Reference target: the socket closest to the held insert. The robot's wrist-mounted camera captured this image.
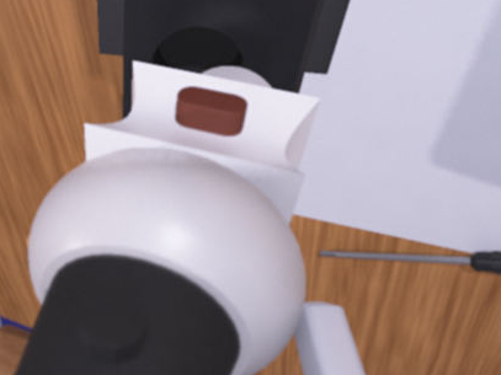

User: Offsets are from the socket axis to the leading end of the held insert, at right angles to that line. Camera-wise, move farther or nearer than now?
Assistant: Nearer

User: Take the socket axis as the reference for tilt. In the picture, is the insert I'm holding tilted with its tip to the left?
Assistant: No

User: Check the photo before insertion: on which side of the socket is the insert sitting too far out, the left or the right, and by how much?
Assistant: The right, 9.5 mm

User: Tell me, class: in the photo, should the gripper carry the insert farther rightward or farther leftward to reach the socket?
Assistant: It should carry it farther leftward.
